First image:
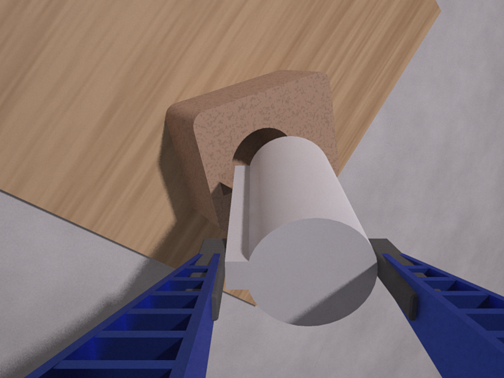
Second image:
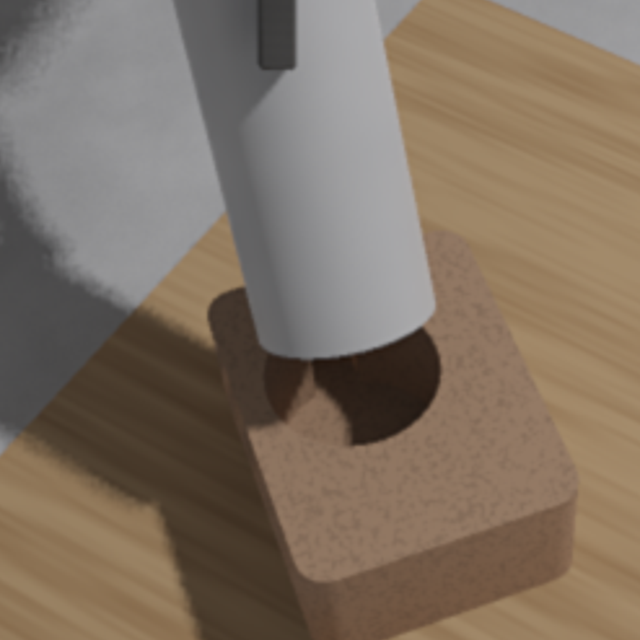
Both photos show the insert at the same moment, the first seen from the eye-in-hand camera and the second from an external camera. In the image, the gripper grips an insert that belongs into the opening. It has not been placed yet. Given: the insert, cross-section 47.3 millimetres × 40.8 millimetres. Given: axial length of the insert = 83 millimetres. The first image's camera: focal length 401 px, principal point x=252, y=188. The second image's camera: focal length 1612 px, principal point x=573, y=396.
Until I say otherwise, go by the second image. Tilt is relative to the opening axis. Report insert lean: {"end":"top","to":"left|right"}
{"end":"top","to":"left"}

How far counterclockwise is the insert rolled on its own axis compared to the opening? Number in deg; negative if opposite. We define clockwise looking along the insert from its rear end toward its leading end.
-12

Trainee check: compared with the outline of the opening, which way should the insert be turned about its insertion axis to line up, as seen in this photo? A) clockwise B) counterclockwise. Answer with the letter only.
B

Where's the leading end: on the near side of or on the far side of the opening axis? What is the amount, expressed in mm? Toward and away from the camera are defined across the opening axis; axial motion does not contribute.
0 mm

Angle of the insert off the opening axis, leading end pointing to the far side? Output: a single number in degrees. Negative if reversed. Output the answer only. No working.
-32
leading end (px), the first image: x=289, y=175
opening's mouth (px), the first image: x=264, y=166
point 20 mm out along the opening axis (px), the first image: x=286, y=175
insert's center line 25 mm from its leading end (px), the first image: x=294, y=196
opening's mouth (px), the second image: x=352, y=371
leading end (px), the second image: x=347, y=319
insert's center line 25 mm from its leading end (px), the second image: x=323, y=216
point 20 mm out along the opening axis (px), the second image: x=346, y=321
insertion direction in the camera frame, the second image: [-0.04, 0.56, 0.83]
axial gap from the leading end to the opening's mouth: 21 mm
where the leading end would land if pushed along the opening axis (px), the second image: x=354, y=373
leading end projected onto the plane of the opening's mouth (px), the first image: x=265, y=165
